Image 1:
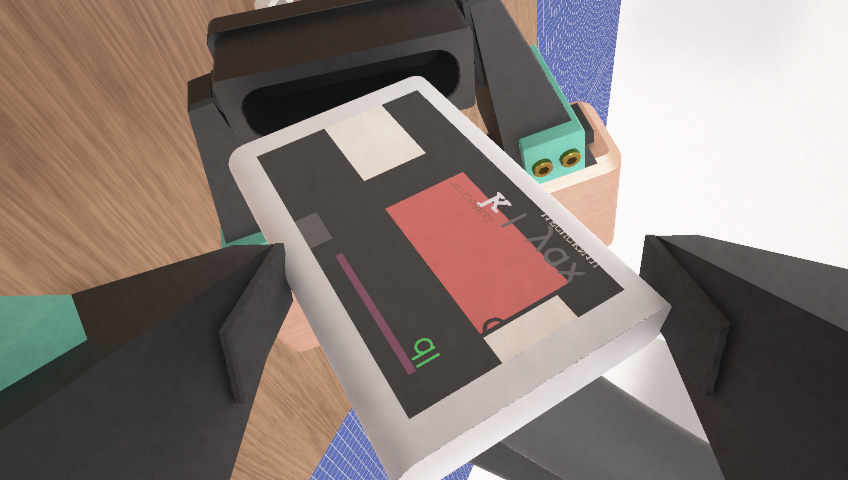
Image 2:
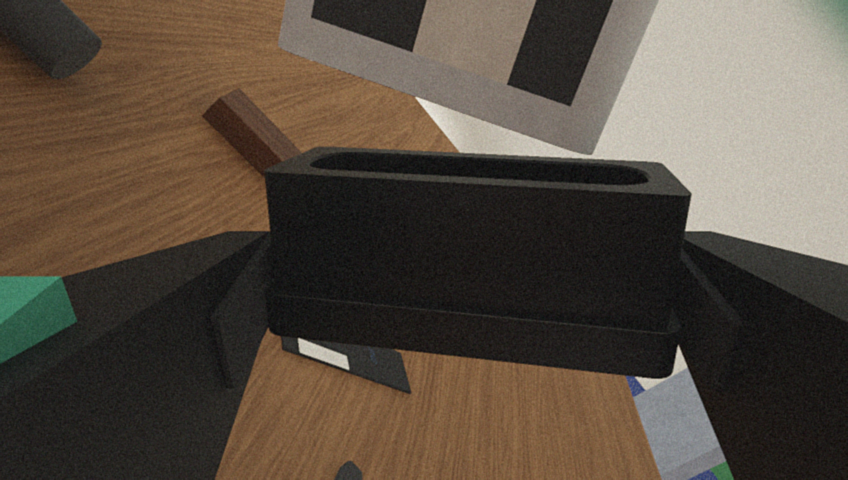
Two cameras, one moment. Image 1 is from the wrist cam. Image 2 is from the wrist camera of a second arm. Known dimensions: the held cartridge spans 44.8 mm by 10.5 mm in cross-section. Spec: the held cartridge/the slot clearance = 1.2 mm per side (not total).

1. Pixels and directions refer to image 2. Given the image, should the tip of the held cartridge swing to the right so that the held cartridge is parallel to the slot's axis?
yes
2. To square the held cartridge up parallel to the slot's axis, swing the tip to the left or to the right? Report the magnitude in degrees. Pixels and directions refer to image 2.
right, 17°
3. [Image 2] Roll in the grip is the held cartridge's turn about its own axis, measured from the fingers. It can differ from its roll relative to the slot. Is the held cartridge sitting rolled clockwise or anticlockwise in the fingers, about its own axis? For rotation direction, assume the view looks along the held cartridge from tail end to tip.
anticlockwise
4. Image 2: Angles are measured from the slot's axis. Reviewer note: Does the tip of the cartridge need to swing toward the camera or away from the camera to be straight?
The tip needs to swing 3° toward the camera.
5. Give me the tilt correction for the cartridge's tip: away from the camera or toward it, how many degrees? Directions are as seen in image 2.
Toward the camera, 3°
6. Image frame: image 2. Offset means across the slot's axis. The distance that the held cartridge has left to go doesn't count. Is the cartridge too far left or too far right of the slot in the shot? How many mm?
Left, 5.4 mm
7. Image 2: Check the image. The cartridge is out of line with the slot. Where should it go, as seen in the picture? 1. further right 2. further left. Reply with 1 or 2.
1
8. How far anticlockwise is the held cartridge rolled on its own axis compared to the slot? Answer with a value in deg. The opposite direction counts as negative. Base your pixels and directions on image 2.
-1
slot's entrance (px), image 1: (354, 95)
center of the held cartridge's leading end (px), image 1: (335, 130)
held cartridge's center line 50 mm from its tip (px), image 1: (467, 298)
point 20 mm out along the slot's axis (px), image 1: (368, 154)
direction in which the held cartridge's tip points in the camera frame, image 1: [-0.51, -0.63, 0.59]
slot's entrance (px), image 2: (472, 166)
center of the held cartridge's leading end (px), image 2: (434, 97)
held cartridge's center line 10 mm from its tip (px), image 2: (457, 21)
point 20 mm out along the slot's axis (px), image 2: (477, 13)
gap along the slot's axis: 9.4 mm
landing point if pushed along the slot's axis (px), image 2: (433, 165)
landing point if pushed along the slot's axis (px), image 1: (330, 104)
